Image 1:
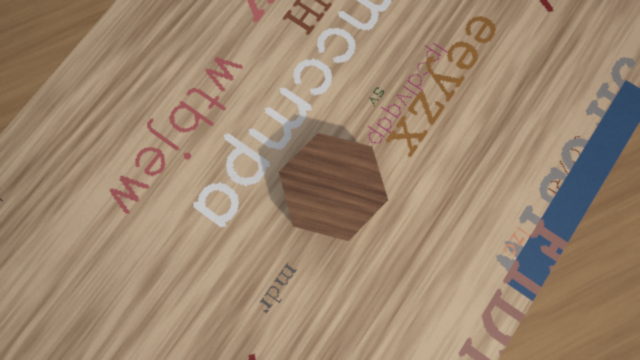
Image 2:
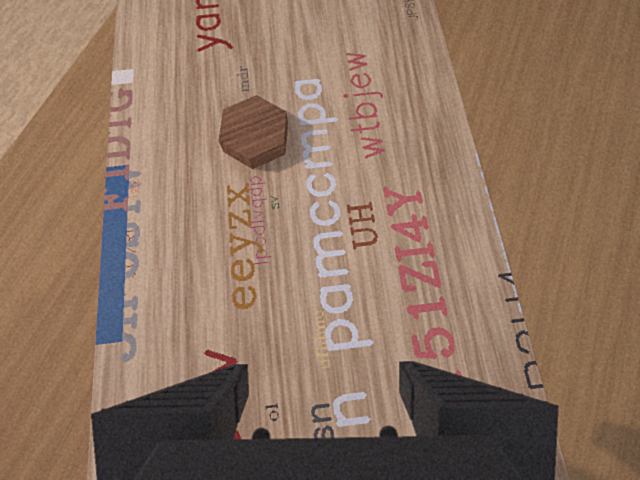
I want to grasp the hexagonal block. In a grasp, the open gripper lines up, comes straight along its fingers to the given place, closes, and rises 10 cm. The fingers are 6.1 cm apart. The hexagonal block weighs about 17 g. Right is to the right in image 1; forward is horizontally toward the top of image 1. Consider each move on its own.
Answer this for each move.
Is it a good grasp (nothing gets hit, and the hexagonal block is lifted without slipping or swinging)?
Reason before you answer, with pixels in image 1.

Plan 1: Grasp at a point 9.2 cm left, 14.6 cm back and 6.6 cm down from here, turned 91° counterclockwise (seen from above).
Open fingertips: [255, 201] and [341, 103]
Their height above the table: 2.2 cm
Way in: clear.
Between the pads: nothing. They close 0.5 cm short of it.
Answer: No.

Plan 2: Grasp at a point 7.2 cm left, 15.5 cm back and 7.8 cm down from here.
Open fingertips: [294, 137] and [389, 217]
Their height above the table: 1.0 cm
Way in: clear.
The fingers overlap it by 0.9 cm from their tips.
Width at the pads: 4.6 cm
Once gripped, the pads press on it head-on.
Weight: about 17 g
Center of mass: [332, 187]
The pads can hold that.
Answer: Yes.

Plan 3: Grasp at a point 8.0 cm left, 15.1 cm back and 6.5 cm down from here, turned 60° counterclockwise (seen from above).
Open fingertips: [263, 185] and [388, 142]
Their height above the table: 2.2 cm
Way in: clear.
Between the pads: nothing. They close 0.5 cm short of it.
Answer: No.

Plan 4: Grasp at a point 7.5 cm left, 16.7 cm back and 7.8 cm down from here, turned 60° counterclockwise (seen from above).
Open fingertips: [277, 220] and [395, 178]
Their height above the table: 1.0 cm
Way in: clear.
The fingers overlap it by 0.9 cm from their tips.
Width at the pads: 4.7 cm
Once gripped, the pads press on it head-on.
Weight: about 17 g
Center of mass: [332, 187]
The pads can hold that.
Answer: Yes.

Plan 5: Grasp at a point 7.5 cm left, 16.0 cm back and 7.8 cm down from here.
Open fingertips: [289, 145] and [383, 226]
Their height above the table: 1.0 cm
Way in: clear.
The fingers overlap it by 0.9 cm from their tips.
Width at the pads: 4.7 cm
Once gripped, the pads press on it head-on.
Weight: about 17 g
Center of mass: [332, 187]
The pads can hold that.
Answer: Yes.

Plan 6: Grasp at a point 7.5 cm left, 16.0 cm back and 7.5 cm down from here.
Open fingertips: [290, 144] and [386, 226]
Their height above the table: 1.2 cm
Way in: clear.
The fingers overlap it by 0.6 cm from their tips.
Width at the pads: 4.7 cm
Once gripped, the pads press on it about 5° from head-on.
Weight: about 17 g
Center of mass: [332, 187]
The pads can hold that.
Answer: Yes.

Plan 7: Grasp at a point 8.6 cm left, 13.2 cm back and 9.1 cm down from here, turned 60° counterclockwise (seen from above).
Open fingertips: [259, 156] and [366, 120]
Their height above the table: -0.4 cm
Way in: a finger hits the table at [364, 103].
Answer: No.

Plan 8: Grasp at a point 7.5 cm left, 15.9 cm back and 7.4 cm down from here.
Open fingertips: [289, 142] and [385, 225]
Their height above the table: 1.3 cm
Way in: clear.
The fingers overlap it by 0.5 cm from their tips.
Width at the pads: 4.7 cm
Once gripped, the pads press on it about 5° from head-on.
Weight: about 17 g
Center of mass: [332, 187]
The pads can hold that.
Answer: Yes.
